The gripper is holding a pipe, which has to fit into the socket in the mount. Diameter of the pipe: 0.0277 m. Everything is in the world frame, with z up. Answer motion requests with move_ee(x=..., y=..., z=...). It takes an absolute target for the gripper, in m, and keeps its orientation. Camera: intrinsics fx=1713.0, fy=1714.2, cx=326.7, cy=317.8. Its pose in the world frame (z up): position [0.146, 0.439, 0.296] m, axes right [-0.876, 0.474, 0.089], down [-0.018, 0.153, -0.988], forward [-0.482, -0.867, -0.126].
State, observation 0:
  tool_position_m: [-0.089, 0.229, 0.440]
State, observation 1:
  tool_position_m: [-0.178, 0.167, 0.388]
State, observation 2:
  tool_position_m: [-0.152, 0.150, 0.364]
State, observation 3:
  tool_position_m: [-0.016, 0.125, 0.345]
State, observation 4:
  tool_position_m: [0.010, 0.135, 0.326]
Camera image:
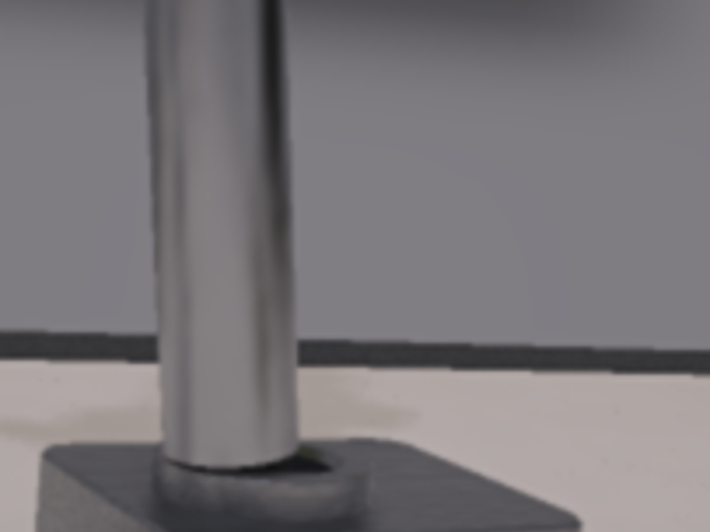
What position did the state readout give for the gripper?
[0.010, 0.135, 0.326]
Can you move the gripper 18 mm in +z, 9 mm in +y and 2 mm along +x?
move_ee(x=0.012, y=0.144, z=0.344)
